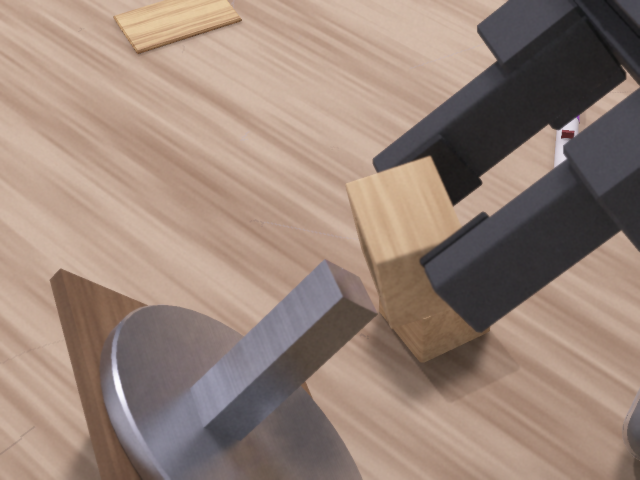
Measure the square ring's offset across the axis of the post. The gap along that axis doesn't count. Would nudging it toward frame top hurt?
Yes
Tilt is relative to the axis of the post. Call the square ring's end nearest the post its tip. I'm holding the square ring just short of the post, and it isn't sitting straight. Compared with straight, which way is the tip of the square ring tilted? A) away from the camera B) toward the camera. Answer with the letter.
B
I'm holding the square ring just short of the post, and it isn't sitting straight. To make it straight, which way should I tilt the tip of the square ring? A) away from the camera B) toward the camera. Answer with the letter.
A
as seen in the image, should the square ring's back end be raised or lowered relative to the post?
it should be raised.
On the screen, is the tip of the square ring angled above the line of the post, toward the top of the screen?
Yes
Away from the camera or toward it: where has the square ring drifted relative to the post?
Toward it
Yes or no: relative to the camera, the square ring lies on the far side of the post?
No
